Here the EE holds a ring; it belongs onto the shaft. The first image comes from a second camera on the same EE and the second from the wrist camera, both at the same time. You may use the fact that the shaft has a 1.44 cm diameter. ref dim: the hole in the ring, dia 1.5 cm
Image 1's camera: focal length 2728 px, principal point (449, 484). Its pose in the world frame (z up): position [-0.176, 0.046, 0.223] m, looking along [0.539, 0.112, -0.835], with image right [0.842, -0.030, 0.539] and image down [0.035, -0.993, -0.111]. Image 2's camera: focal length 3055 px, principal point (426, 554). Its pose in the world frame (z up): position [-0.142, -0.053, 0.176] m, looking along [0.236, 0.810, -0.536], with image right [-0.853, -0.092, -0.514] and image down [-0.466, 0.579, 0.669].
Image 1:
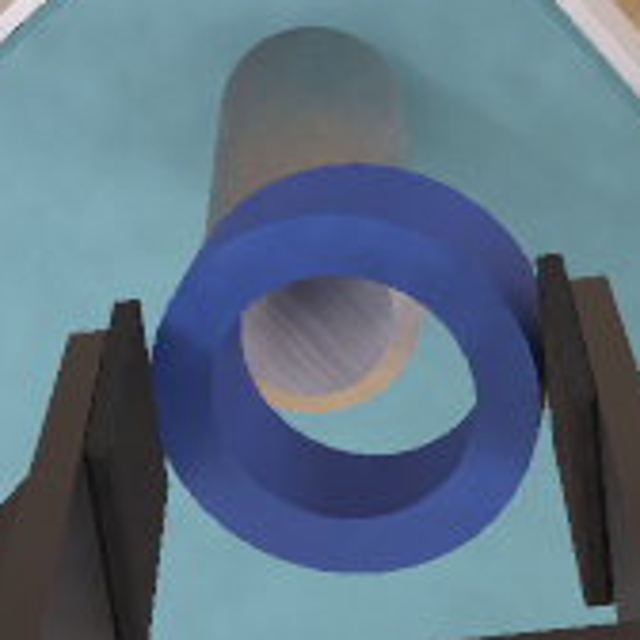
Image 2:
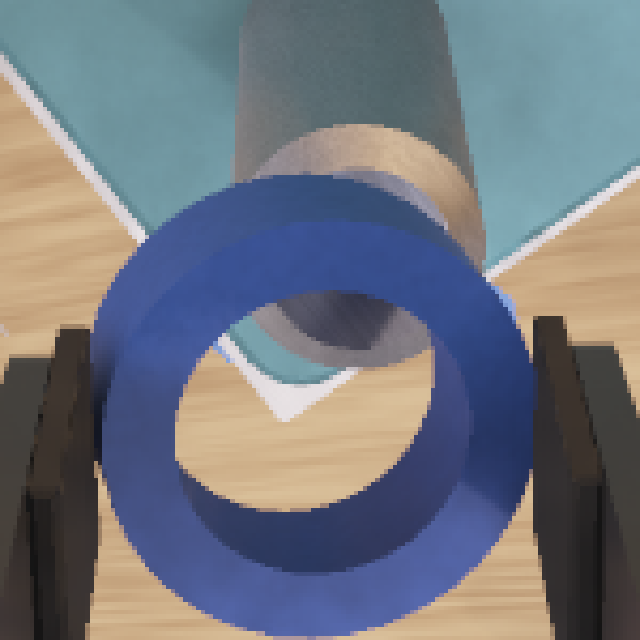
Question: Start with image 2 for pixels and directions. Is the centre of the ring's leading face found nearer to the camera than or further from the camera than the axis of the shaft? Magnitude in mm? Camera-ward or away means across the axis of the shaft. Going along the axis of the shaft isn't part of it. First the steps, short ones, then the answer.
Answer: Image 2: leading end at (293, 377), shaft at (358, 260)
Image 1: leading end at (366, 339), shaft at (310, 319)
Let g be the gap along the axis, d the offset away from image 2's camera, and s the offset to the right in image 2
s ≈ -3.7 mm
In image 2 it looks 5.9 mm out along the axis: 0.32 g + 0.95 d + 0.03 s = 5.9
In image 1 it looks 1.1 mm out along the axis: 0.35 g - 0.93 d + 0.14 s = 1.1
Solving: g = 11.3 mm, d = 2.5 mm
So: 2.5 mm further

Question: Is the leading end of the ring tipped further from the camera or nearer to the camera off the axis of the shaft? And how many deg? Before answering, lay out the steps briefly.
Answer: Leading end at (293, 377)
10 mm back along its center line: (328, 444)
If it were straight, that would be at (294, 449)
The difference has a component of 3.2 px nearer to the camera
At about 18.79 px/mm, that's 3.2 / 18.79 = 0.2 mm
Its rear end leans asin(0.2 / 10) = 1° that way, so its leading end points further from the camera
So: 1° further

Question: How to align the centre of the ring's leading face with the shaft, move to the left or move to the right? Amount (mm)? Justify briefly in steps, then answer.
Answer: Leading end at (293, 377), shaft at (358, 260)
Gap along the axis ≈ 11.4 mm
Pushed straight on, it lands at (293, 305)
Its miss has a component of 67.1 px to the left
Scale that way ≈ 18.0 px/mm
Offset = 67.1 / 18.0 = 3.7 mm
So: 3.7 mm right

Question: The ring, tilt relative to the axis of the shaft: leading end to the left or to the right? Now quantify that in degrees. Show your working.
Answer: Leading end at (293, 377)
10 mm back along its center line: (328, 444)
If it were straight, that would be at (294, 449)
The difference has a component of 34.4 px to the right
At about 20.27 px/mm, that's 34.4 / 20.27 = 1.7 mm
Its rear end leans asin(1.7 / 10) = 10° that way, so its leading end points to the left
So: 10° left
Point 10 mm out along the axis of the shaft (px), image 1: (309, 378)
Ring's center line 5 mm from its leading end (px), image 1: (353, 373)
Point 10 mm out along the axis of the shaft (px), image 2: (363, 320)
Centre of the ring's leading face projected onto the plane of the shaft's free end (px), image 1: (363, 274)

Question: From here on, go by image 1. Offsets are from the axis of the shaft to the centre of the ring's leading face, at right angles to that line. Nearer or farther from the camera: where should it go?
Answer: farther

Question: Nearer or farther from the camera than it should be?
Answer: nearer
